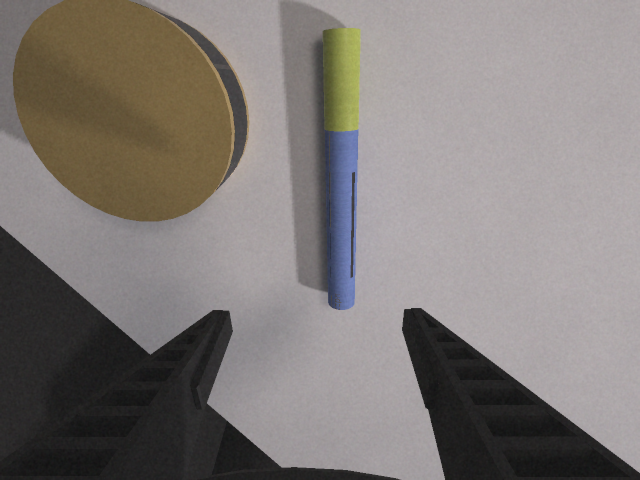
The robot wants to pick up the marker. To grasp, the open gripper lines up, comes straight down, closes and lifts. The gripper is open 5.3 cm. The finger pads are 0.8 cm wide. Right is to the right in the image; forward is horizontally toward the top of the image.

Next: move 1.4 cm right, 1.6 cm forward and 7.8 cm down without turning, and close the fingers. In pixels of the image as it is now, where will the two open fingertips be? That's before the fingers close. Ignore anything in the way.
[294, 194] and [401, 192]

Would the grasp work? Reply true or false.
false

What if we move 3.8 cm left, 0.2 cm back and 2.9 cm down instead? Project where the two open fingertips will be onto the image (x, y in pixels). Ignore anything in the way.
[154, 276] and [288, 275]

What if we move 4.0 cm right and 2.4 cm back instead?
[355, 378] and [512, 378]

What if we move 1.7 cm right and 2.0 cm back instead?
[288, 367] and [447, 366]
